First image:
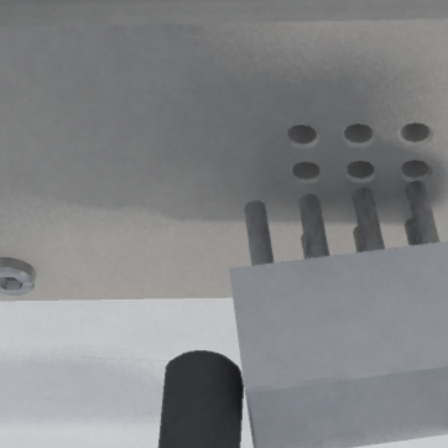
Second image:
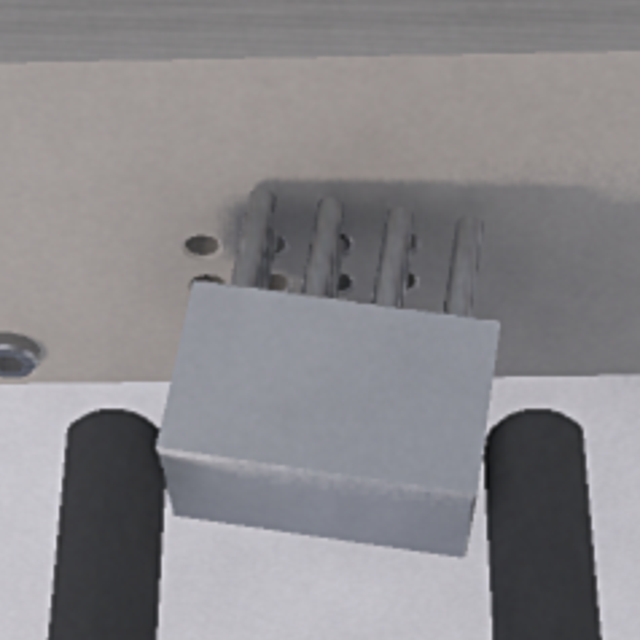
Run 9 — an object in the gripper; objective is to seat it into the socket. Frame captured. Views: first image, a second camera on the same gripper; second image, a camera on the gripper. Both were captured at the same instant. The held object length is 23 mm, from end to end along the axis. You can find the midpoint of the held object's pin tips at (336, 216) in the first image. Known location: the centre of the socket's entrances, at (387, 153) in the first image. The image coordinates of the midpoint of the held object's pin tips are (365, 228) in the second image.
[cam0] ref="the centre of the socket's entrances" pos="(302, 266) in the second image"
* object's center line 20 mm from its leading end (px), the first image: (369, 386)
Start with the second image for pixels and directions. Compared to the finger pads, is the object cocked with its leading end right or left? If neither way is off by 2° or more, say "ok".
right
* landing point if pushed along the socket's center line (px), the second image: (365, 210)
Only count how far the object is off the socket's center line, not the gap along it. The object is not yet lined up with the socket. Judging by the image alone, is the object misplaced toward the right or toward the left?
Toward the right
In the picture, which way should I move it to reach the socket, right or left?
left
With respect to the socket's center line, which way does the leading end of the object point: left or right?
right
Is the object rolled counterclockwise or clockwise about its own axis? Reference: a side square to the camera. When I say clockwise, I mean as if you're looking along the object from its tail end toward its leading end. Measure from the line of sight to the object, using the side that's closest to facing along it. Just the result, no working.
counterclockwise
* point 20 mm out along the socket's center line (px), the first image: (388, 339)
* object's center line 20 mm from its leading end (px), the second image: (322, 472)
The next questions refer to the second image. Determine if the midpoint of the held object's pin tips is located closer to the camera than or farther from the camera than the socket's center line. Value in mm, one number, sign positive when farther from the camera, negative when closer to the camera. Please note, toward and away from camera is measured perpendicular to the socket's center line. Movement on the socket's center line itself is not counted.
-7.0
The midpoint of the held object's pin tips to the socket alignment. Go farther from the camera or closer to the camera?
farther
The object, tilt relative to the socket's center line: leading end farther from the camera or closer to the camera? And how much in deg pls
closer, 5.0°
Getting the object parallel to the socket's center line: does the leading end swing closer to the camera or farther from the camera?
farther
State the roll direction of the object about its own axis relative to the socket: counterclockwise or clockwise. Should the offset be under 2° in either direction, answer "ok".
ok
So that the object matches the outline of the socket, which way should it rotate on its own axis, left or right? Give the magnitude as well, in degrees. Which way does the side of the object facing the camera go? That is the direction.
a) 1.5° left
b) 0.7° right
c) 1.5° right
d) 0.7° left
a
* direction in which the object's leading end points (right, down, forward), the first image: [-0.16, -0.81, 0.57]
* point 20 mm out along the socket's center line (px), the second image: (300, 490)
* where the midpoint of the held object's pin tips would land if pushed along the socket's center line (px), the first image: (336, 201)
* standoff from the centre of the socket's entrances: 1.8 mm
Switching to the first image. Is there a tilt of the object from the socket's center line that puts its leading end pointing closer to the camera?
no
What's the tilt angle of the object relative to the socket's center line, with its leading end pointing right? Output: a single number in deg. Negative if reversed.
-9.0
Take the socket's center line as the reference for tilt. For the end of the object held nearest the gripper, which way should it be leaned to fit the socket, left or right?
left
